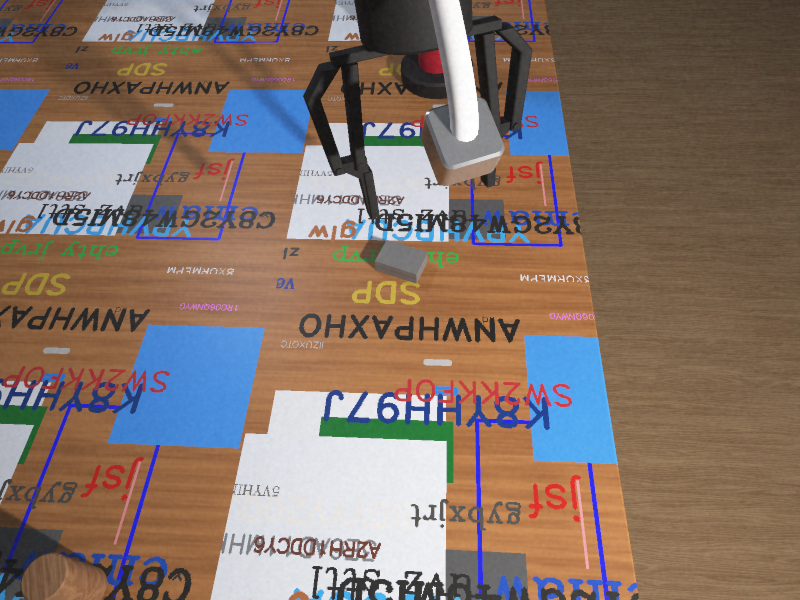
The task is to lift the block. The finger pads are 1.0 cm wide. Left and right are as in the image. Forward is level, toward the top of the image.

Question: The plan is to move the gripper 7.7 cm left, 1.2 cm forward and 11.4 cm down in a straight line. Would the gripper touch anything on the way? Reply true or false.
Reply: false
